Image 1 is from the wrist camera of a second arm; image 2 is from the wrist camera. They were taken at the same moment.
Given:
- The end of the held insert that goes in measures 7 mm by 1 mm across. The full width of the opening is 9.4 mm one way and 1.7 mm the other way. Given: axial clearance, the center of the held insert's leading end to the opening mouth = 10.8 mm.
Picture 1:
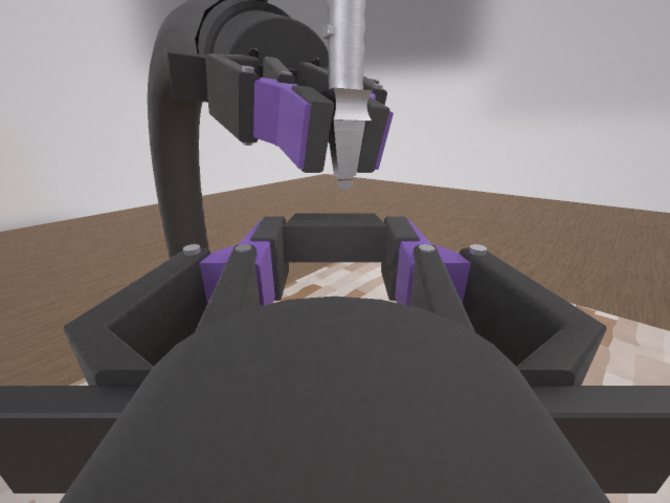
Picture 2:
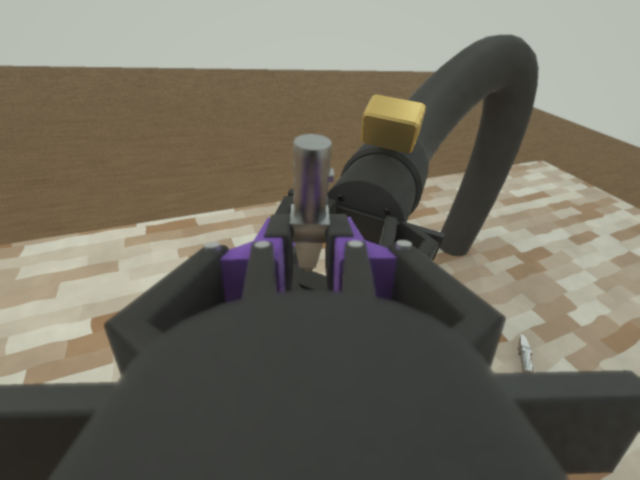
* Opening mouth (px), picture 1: (344, 216)
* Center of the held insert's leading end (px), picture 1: (344, 189)
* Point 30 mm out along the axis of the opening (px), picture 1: (344, 137)
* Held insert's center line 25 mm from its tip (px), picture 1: (345, 120)
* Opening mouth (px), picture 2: (306, 288)
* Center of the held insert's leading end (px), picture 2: (307, 271)
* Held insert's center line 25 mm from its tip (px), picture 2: (309, 231)
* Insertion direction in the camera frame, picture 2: [-0.02, 0.67, 0.74]
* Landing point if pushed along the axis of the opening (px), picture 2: (307, 284)
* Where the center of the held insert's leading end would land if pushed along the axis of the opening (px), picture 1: (344, 217)
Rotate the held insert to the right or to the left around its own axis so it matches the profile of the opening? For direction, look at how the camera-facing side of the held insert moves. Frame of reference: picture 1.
Left
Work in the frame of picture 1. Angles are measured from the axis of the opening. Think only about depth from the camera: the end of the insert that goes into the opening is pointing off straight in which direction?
Away from the camera
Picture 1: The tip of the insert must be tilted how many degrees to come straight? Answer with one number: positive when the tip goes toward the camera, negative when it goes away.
+5°
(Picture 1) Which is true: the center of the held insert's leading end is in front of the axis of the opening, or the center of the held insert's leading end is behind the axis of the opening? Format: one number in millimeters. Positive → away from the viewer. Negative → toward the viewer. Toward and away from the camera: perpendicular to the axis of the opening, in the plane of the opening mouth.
-2
